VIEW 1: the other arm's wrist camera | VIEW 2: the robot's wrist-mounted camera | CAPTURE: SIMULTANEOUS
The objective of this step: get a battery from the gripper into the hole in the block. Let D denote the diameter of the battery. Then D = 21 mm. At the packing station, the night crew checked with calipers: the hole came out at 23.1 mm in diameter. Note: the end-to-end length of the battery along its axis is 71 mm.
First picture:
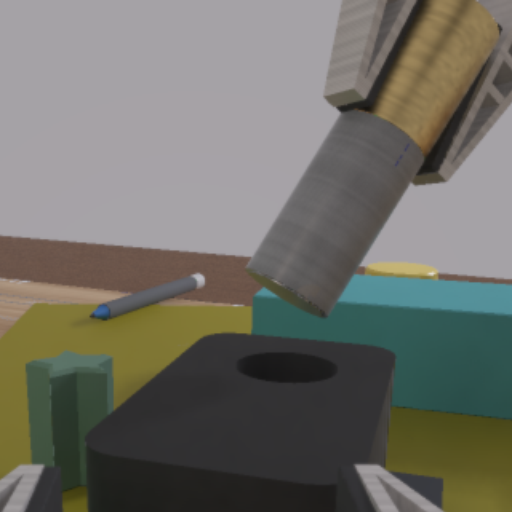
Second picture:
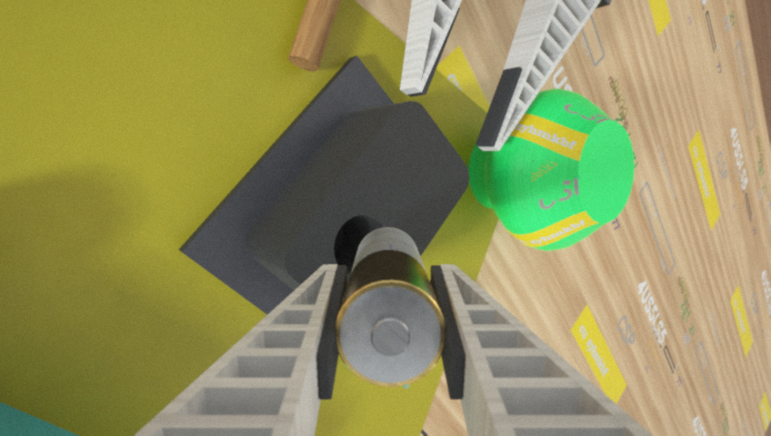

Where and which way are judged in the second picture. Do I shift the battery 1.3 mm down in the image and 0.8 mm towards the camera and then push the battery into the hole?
No. That move goes the wrong way. Swing the battery's rear end 11° up in the image and 33° away from the camera, pivoting on its tip. Move the battery 1.3 mm up in the image and 0.8 mm towards the camera. Then push it straight in.
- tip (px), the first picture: (285, 294)
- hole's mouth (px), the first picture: (286, 366)
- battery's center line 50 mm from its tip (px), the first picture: (406, 98)
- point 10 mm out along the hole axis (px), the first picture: (288, 323)
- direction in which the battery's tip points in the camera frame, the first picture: [-0.52, 0.85, 0.03]
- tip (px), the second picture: (387, 257)
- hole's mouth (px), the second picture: (361, 246)
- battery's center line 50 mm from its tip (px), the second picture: (389, 302)
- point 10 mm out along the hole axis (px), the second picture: (376, 250)
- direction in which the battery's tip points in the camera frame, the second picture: [0.00, -0.12, 0.99]
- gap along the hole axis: 16.2 mm
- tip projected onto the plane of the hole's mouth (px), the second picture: (362, 249)
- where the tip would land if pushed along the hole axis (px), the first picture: (281, 365)

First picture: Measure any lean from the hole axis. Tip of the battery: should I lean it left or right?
Right.
